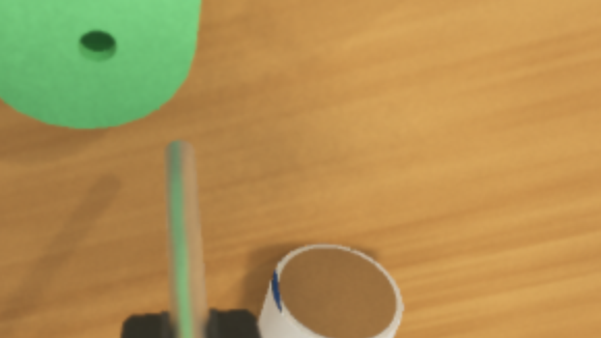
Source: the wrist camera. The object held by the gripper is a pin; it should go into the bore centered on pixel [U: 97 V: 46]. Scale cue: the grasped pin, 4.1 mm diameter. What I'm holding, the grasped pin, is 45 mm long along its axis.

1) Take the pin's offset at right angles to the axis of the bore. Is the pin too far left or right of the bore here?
right
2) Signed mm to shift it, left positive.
10 mm
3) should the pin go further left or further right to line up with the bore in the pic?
further left
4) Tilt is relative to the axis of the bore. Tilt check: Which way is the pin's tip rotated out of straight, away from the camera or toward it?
The tip is rotated 7° away from the camera.
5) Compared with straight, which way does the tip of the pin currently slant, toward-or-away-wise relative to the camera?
Away from the camera
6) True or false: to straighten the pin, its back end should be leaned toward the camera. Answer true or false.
false
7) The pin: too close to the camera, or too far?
Too far
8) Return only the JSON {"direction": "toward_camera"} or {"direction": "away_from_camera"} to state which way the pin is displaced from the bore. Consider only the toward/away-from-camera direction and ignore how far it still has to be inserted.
{"direction": "away_from_camera"}
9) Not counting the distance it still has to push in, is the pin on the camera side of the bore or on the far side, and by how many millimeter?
On the far side, 17 mm.
